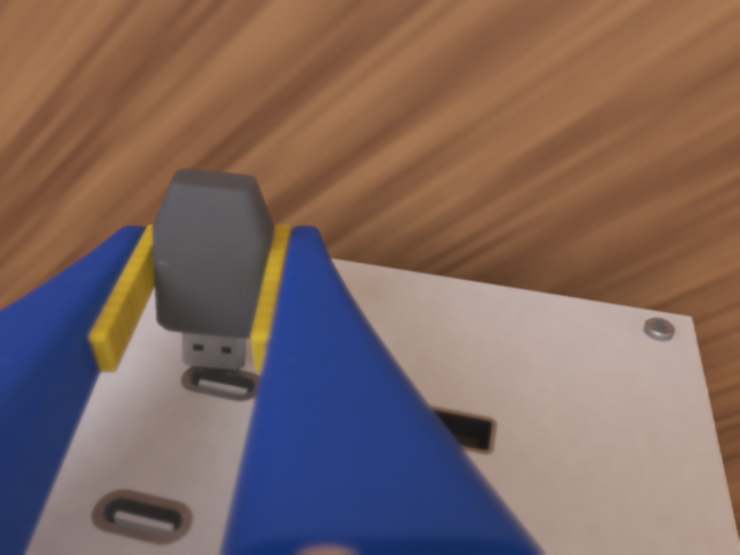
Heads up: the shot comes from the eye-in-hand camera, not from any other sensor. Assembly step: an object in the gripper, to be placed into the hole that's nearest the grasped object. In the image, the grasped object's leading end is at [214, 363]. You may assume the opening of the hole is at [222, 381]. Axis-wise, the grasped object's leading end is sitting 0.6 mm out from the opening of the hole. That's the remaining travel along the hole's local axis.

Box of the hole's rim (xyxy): [189, 369, 255, 394]
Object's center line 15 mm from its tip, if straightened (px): [200, 272]
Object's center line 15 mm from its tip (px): [214, 266]

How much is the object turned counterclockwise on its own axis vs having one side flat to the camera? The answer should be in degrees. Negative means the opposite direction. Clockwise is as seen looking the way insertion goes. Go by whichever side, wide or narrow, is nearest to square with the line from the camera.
-11

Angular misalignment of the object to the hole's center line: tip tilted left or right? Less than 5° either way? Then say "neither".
Left

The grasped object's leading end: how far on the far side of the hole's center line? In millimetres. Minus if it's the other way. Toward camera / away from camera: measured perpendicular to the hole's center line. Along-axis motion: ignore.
3.2

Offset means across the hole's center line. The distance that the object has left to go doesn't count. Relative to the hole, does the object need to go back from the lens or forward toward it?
Forward toward the lens, 3.2 mm.

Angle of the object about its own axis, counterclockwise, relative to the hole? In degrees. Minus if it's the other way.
14

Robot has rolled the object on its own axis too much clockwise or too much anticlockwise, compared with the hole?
anticlockwise
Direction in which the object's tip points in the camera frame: [-0.12, 0.86, 0.50]
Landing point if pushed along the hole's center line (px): [214, 366]

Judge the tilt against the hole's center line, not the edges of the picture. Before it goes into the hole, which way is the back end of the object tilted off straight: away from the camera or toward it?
The back end is tilted 4° away from the camera.

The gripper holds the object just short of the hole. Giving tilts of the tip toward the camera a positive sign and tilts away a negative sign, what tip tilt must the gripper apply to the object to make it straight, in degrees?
-4°
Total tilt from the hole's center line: 8°
